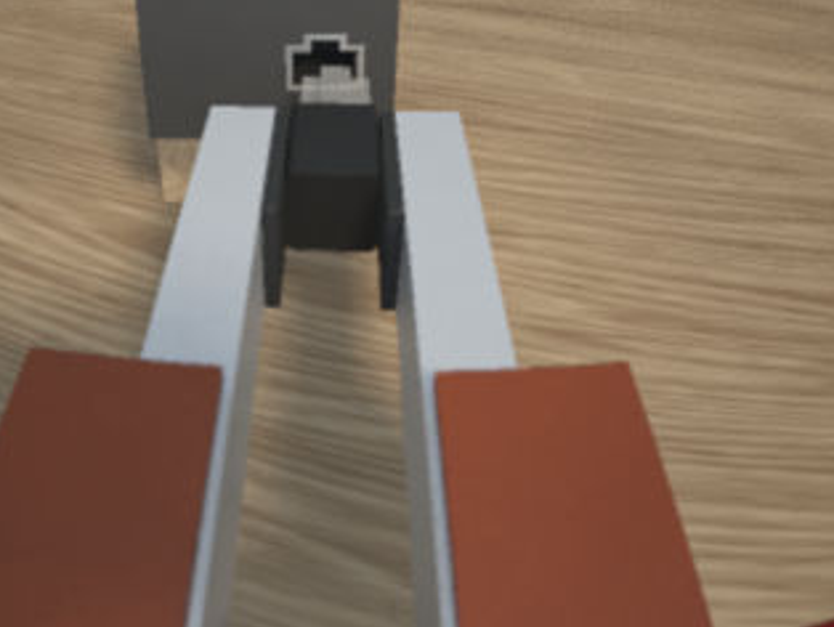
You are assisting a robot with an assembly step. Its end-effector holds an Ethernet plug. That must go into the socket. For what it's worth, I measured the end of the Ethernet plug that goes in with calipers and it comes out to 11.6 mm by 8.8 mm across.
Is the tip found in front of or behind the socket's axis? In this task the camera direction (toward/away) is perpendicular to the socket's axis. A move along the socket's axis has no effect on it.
behind
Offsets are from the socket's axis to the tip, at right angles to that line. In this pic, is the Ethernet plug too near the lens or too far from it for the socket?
Too far
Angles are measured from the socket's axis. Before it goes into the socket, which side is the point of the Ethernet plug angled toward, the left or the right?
It's angled toward the right.
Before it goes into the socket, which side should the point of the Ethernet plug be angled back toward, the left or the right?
It should be angled back toward the left.
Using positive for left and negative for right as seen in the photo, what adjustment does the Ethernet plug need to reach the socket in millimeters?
+1.3 mm
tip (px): (335, 93)
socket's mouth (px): (325, 67)
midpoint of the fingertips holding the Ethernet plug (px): (334, 158)
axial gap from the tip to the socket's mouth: 6.6 mm
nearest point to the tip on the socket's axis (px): (327, 84)
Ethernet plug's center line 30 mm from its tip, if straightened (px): (349, 194)
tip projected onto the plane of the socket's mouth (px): (333, 76)
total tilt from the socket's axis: 4°
